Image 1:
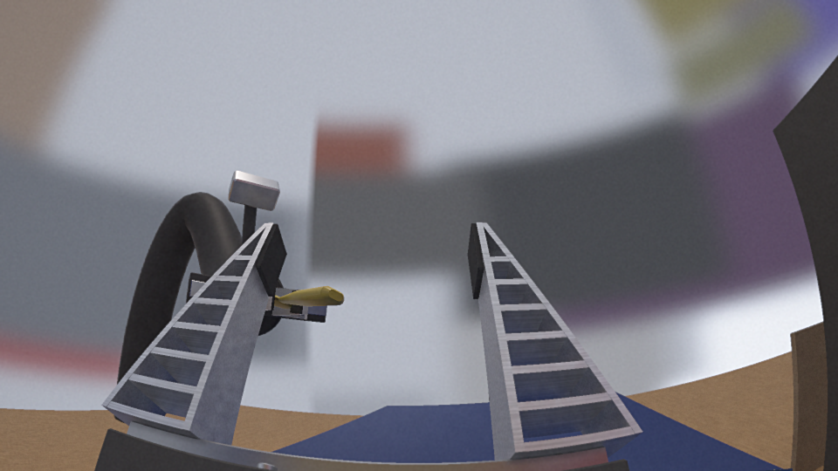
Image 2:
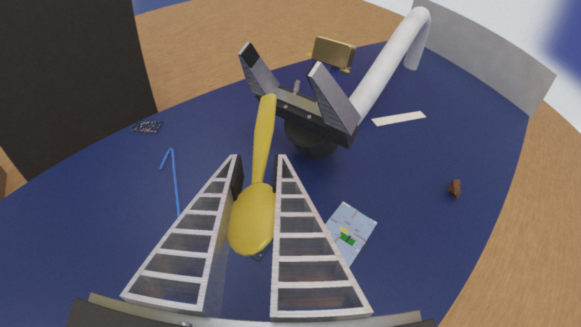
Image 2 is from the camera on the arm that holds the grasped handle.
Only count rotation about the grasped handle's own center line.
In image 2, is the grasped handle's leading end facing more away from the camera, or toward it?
away

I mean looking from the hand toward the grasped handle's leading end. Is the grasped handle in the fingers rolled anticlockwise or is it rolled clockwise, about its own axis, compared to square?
anticlockwise
